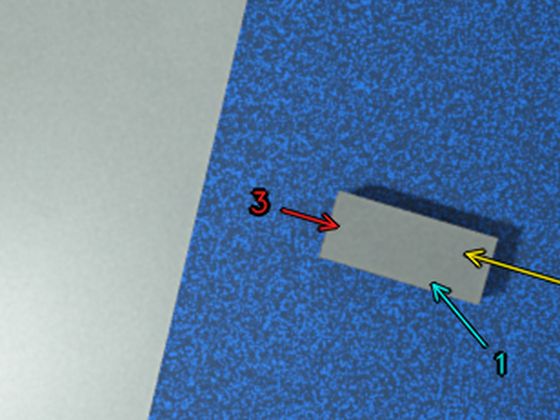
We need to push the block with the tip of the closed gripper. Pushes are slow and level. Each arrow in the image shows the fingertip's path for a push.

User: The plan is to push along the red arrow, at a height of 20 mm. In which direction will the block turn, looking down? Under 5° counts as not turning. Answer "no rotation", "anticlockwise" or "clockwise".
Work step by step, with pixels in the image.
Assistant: The push goes from (282, 210) to (336, 226).
In the image, it goes mostly right.
The center of mass is at (404, 248).
The push's line passes through the center of mass.
Pushing right, through the center of mass, slides it with almost no turn.
Answer: no rotation
